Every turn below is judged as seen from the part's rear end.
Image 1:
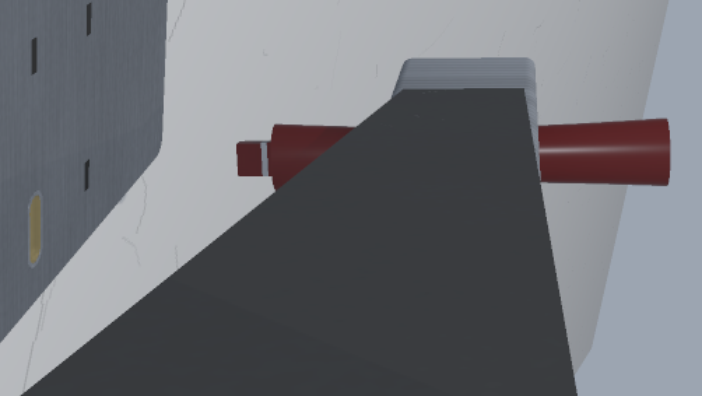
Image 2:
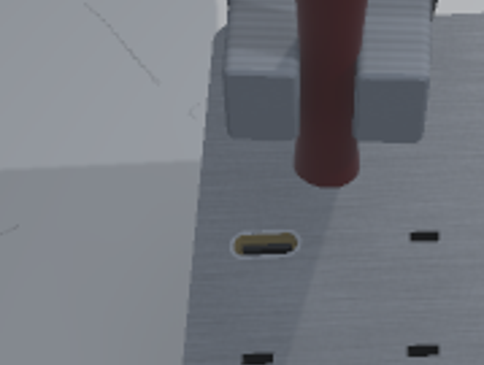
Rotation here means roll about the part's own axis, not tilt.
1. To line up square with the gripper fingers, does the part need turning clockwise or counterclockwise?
Counterclockwise
